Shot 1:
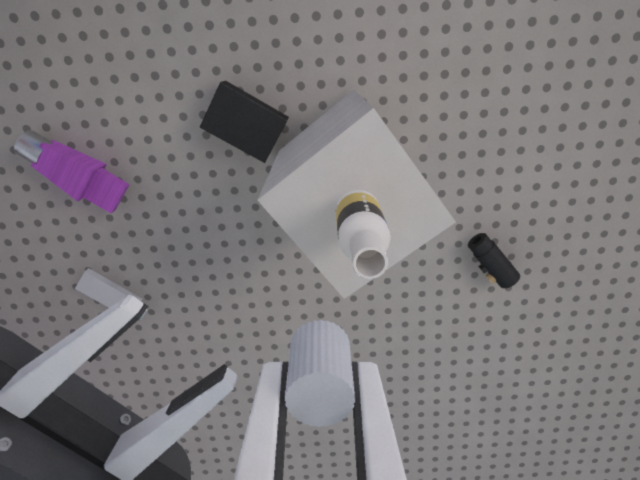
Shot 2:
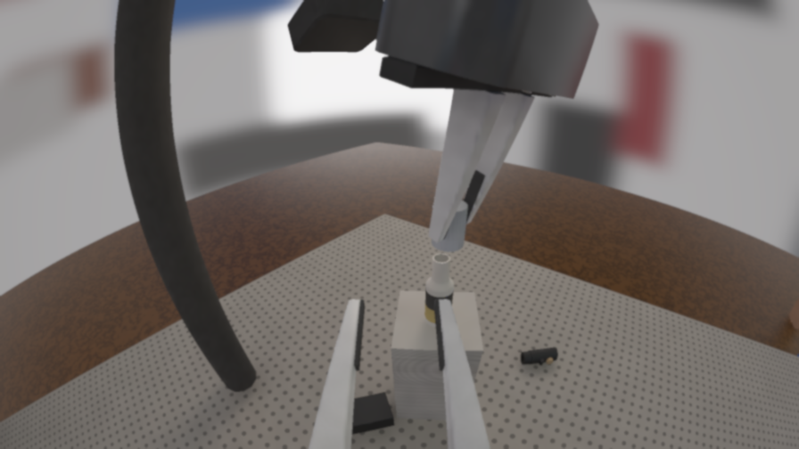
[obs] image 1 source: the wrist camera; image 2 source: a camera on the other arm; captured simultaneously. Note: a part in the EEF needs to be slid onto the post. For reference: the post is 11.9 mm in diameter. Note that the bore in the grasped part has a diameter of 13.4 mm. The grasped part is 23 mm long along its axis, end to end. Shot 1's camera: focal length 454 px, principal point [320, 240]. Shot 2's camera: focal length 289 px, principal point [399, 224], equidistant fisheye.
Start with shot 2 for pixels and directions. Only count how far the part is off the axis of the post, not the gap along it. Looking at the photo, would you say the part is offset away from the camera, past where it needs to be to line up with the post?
No

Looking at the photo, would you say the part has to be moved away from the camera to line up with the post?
Yes

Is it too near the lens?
Yes

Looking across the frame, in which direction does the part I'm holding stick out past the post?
To the right.

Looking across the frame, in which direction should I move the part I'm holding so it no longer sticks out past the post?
To the left.

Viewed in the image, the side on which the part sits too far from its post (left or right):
Right
